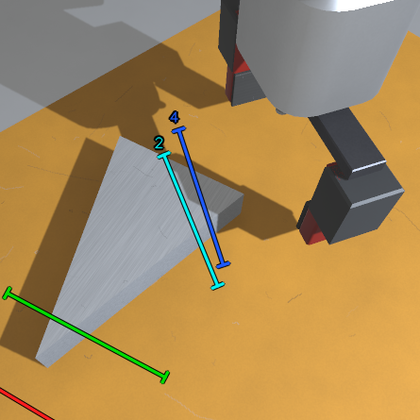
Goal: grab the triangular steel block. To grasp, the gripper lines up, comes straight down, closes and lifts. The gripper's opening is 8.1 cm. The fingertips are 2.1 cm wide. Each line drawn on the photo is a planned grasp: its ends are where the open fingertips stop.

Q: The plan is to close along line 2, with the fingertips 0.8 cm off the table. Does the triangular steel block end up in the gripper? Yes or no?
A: No
